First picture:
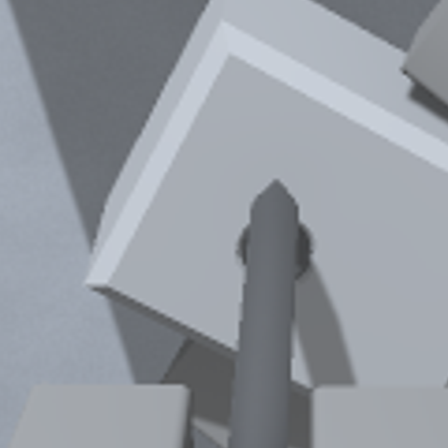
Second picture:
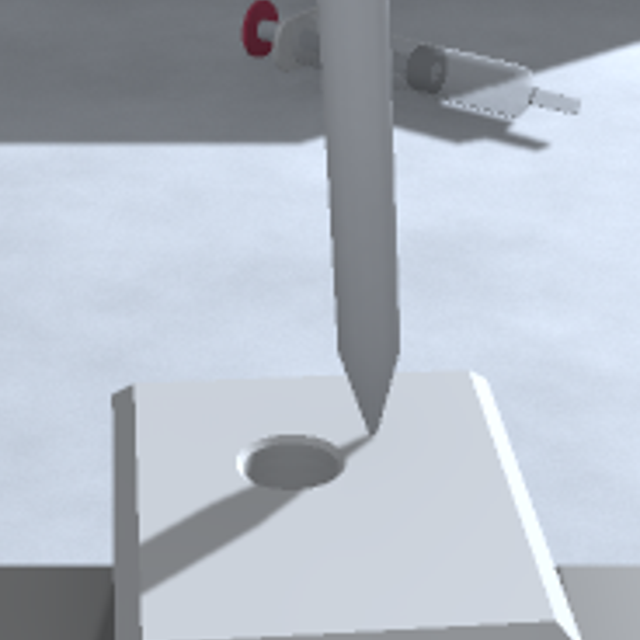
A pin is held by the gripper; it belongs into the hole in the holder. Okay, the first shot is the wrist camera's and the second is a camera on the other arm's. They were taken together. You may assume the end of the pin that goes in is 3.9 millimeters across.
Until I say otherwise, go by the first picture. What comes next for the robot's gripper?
Swing the pin's tail end 4° nearer to the camera, pivoting on its leading end. Shift the pin 6.2 mm further from the camera. Then slide it straight in.
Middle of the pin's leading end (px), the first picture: [276, 183]
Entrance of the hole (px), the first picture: [276, 253]
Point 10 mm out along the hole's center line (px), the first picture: [274, 300]
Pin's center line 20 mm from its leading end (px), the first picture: [269, 291]
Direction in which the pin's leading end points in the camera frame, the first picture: [0.02, -0.58, 0.82]
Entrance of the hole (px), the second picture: [291, 461]
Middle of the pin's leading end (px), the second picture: [373, 432]
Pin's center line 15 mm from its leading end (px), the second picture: [362, 205]
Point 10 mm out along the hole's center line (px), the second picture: [288, 311]
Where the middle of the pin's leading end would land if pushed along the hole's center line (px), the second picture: [373, 434]
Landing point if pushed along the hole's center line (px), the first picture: [276, 182]

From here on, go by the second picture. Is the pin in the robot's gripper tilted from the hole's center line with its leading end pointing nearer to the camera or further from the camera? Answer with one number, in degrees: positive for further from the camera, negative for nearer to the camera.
2
